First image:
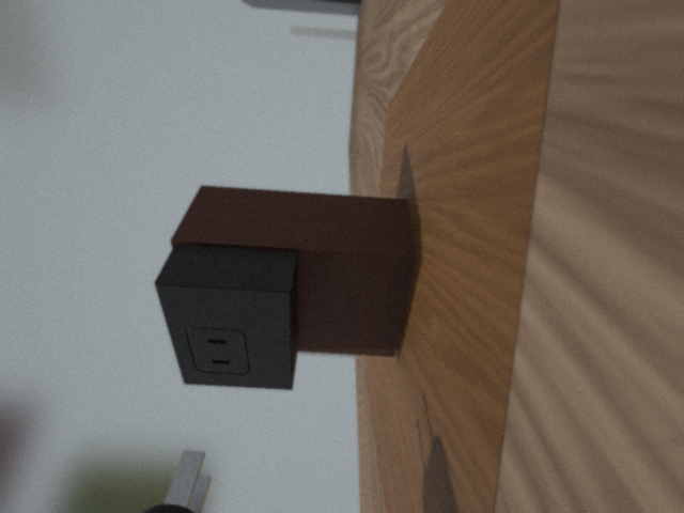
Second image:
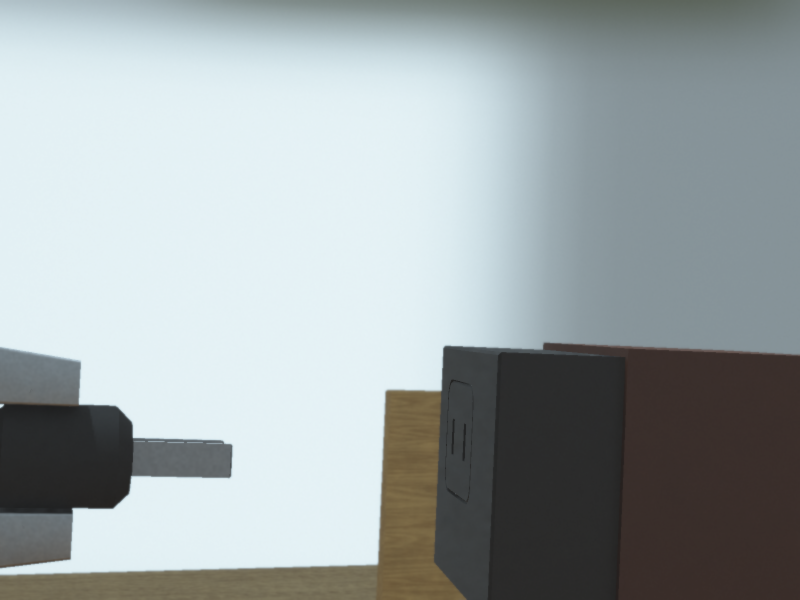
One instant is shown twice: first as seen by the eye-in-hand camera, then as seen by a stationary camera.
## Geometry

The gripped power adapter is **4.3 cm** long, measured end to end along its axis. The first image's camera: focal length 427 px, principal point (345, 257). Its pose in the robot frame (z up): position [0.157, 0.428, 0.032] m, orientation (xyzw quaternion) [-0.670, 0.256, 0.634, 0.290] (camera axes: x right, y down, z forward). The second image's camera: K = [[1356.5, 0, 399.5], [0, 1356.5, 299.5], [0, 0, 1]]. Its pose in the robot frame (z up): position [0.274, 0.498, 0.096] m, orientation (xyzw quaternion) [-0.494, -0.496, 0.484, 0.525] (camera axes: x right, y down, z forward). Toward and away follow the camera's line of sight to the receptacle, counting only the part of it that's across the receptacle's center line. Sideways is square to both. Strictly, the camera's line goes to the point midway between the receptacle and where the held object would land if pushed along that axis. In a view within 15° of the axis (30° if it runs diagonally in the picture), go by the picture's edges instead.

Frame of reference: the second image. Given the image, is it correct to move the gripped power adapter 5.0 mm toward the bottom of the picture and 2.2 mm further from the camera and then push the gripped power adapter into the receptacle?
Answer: Not yet. That move goes the wrong way. Tilt the gripped power adapter's rear end 7° further from the camera, pivoting on its tip. Twist it 2° clockwise, as seen from its rear end. Move the gripped power adapter 5.0 mm toward the top of the picture and 2.2 mm further from the camera. Then push it straight in.
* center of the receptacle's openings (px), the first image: (219, 352)
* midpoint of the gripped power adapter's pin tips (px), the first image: (198, 463)
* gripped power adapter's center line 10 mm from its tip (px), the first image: (187, 496)
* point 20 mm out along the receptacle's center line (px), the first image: (205, 397)
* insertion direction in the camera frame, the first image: [0.02, -0.63, 0.77]
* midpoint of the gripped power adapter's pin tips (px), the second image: (227, 458)
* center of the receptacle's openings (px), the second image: (458, 439)
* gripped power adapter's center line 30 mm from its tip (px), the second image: (64, 454)
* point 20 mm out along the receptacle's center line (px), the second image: (356, 436)
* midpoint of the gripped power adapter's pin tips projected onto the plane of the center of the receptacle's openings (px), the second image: (459, 465)
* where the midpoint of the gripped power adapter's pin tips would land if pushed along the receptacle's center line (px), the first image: (230, 348)

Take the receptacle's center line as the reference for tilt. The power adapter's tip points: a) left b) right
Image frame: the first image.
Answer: b

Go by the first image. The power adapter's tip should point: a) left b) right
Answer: a
